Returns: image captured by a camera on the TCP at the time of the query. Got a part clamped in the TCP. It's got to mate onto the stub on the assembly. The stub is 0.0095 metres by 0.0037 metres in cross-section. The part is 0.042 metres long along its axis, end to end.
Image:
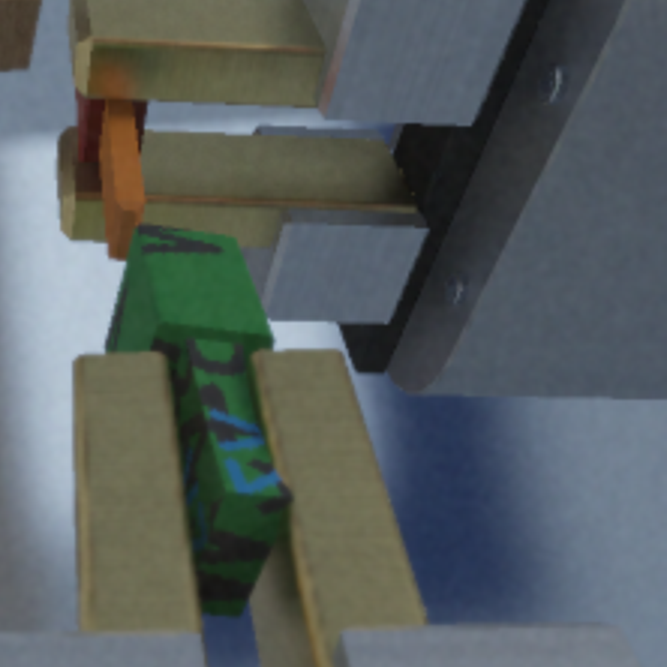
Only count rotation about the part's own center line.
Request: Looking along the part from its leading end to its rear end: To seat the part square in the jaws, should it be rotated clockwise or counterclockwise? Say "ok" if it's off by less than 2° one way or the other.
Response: clockwise
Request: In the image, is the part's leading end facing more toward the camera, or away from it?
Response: away
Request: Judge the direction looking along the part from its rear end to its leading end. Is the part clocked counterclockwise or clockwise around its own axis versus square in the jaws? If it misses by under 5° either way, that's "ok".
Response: clockwise
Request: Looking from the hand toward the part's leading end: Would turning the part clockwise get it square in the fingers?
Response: no
